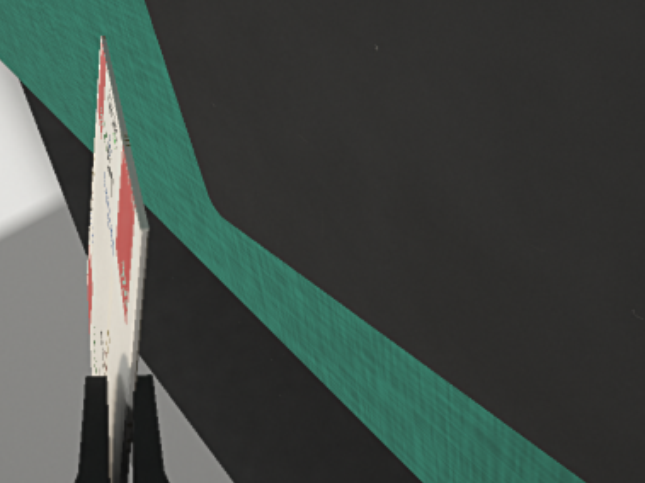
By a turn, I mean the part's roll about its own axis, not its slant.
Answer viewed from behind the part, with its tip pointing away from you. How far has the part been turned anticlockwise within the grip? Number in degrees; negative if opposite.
-5
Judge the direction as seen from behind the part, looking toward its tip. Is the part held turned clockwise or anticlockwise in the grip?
Clockwise
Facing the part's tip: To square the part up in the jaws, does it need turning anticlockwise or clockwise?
Clockwise
